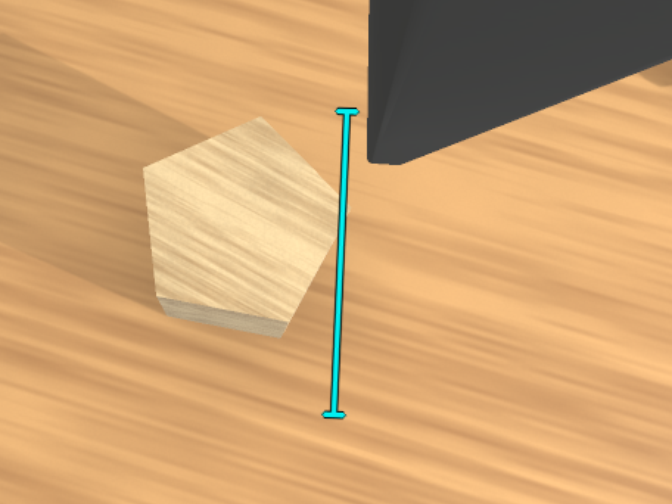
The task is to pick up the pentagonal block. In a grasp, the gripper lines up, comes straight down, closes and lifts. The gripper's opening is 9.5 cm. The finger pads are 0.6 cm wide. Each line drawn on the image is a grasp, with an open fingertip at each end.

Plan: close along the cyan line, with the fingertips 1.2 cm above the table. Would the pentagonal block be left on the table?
Yes.
